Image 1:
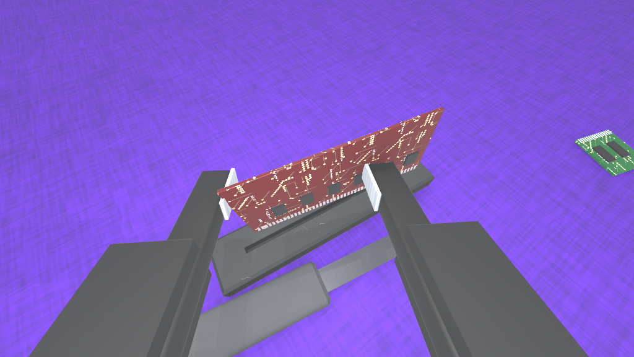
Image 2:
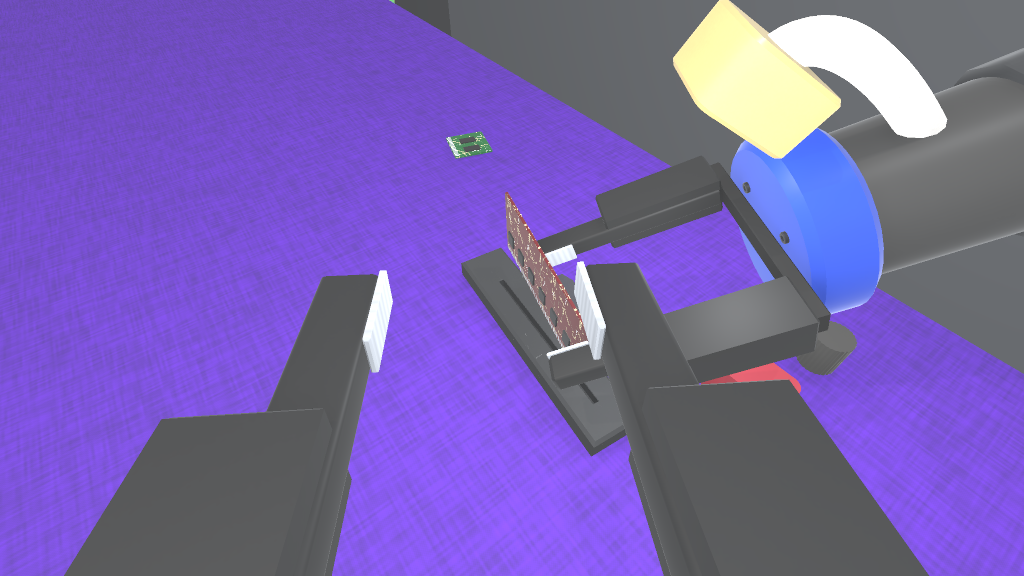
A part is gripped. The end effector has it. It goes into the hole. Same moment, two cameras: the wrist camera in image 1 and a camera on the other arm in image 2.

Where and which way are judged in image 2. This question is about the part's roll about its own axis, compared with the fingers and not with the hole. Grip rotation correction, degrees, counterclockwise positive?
-16.7°
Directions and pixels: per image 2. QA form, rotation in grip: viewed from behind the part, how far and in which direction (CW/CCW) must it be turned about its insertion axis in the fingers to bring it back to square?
16.7° CW
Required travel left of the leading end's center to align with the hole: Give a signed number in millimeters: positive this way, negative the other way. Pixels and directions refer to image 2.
-2.2
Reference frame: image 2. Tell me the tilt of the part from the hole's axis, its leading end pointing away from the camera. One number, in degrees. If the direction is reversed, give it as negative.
6.4
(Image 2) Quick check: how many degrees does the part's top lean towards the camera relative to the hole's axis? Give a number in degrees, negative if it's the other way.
6.4
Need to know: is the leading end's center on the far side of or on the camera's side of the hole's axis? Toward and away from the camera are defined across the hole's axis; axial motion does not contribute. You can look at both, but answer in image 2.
far side
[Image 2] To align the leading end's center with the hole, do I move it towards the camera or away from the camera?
towards
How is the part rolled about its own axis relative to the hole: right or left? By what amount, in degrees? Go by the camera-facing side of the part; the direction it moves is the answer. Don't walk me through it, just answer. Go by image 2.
left, 7.9 degrees
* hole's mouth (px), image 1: (322, 210)
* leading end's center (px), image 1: (338, 197)
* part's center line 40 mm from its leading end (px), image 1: (336, 152)
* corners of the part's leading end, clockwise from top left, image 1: (259, 228), (411, 167), (413, 169), (259, 230)
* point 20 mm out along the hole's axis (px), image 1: (323, 195)
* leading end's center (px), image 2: (541, 306)
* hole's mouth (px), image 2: (543, 334)
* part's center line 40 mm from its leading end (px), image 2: (543, 259)
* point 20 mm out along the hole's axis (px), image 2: (545, 311)
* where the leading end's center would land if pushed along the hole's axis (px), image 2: (540, 322)
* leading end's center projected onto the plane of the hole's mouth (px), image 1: (336, 208)
